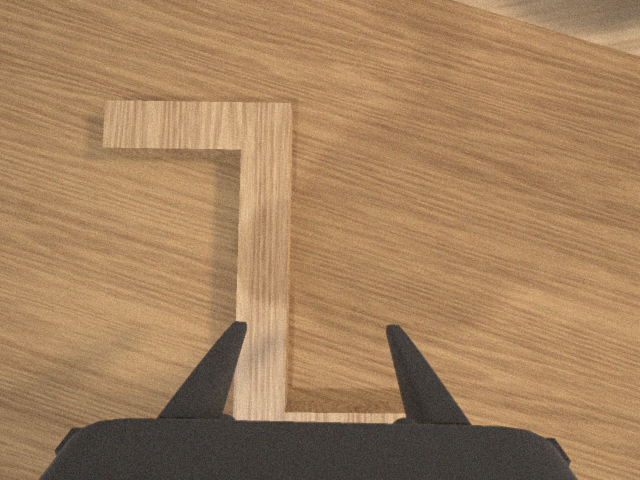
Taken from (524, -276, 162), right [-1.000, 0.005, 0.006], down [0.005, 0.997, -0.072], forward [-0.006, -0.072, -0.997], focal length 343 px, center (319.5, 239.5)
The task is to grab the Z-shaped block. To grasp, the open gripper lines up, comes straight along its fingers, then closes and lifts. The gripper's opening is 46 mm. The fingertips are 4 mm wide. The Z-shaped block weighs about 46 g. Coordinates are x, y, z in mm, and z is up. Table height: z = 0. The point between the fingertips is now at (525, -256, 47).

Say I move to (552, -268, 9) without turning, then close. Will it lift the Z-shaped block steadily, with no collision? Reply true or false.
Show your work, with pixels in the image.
Open fingertips: (202, 283) and (306, 286)
Their height above the table: 9 mm
Way in: clear.
The fingers overlap it by 6 mm from their tips.
Width at the pads: 21 mm
Once gripped, the pads press on it head-on.
Weight: about 46 g
Center of mass: (264, 276)
The pads can hold that.
Answer: true

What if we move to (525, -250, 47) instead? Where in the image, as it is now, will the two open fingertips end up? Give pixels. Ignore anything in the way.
(246, 344) and (386, 347)

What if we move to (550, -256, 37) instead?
(181, 319) and (310, 322)

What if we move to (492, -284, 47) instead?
(345, 240) and (481, 243)
